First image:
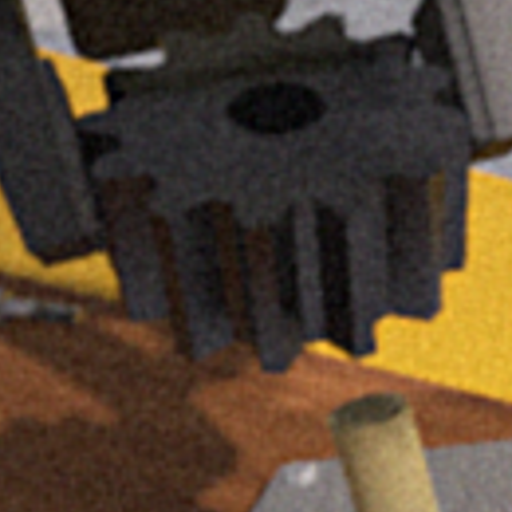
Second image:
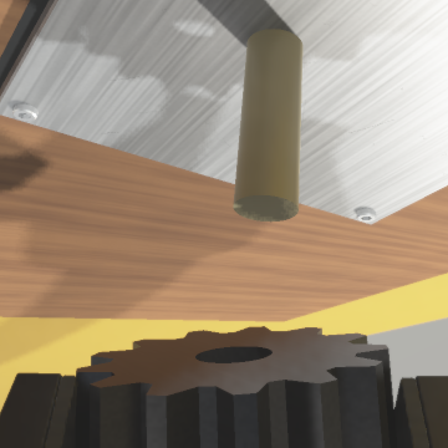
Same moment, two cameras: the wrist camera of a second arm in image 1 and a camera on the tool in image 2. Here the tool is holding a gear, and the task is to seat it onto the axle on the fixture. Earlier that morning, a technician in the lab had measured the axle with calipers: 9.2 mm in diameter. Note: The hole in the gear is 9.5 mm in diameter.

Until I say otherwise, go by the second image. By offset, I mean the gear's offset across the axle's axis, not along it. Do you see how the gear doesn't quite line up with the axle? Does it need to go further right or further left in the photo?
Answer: It needs to go further right.
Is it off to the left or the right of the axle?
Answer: left
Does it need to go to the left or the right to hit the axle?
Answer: right
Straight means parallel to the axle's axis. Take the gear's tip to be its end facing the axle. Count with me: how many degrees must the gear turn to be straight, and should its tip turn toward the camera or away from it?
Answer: 24 degrees, away from the camera.
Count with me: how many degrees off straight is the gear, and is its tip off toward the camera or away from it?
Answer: 24 degrees, toward the camera.
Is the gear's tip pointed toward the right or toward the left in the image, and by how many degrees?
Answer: Toward the left, 7°
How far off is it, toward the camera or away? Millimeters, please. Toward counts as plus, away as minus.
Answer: +1.8 mm
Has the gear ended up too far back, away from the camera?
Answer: No
